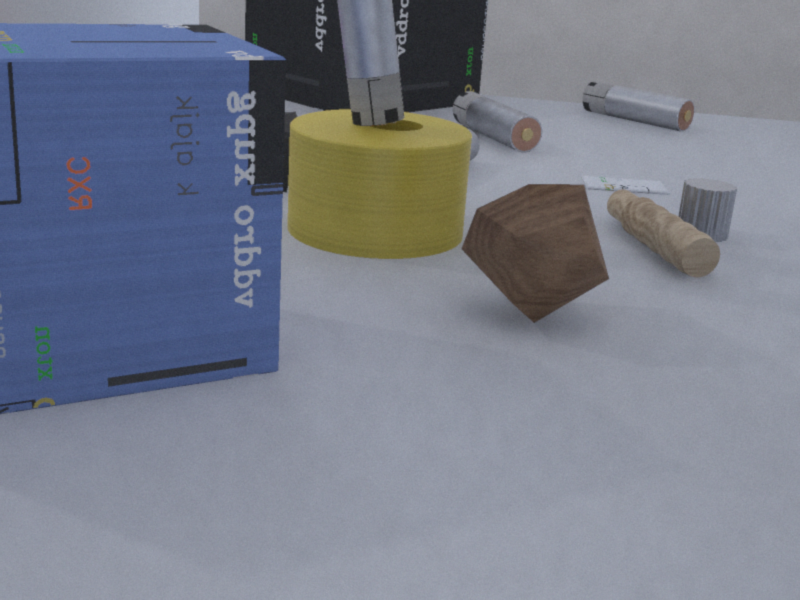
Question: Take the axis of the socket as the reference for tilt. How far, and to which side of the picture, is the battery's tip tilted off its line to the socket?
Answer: 10° to the right
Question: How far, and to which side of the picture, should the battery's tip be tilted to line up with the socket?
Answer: 10° to the left
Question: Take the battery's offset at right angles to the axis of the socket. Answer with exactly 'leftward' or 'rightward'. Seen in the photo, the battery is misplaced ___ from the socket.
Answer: leftward
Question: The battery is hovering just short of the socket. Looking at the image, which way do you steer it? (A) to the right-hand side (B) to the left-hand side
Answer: A
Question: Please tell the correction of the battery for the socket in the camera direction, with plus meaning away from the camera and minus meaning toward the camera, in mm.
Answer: +4 mm
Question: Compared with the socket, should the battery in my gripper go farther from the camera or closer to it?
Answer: It should go farther from the camera.
